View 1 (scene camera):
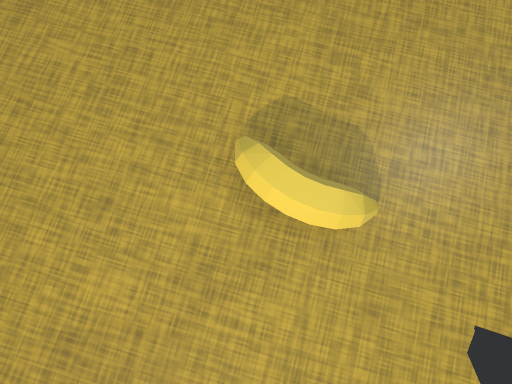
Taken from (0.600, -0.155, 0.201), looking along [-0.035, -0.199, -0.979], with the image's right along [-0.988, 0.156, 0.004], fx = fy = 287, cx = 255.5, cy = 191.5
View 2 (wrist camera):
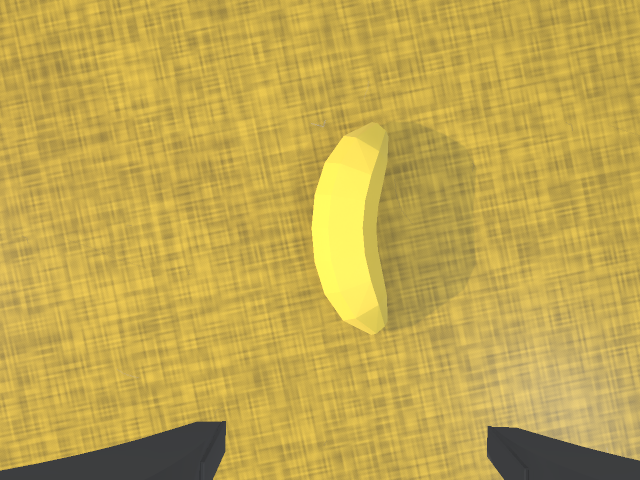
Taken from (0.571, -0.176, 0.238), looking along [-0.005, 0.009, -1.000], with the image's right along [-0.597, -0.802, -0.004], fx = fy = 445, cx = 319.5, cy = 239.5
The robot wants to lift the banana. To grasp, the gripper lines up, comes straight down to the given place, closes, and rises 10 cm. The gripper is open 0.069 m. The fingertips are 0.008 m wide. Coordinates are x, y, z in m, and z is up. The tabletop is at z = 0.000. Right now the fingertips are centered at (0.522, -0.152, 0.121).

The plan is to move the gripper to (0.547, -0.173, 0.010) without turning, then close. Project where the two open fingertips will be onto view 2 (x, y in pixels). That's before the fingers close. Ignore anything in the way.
(277, 276) and (412, 278)

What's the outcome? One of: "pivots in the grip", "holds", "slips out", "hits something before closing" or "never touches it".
holds

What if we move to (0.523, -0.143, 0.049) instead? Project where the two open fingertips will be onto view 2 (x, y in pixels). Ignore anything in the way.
(244, 371) and (406, 374)

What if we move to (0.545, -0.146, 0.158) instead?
(79, 448) and (463, 456)
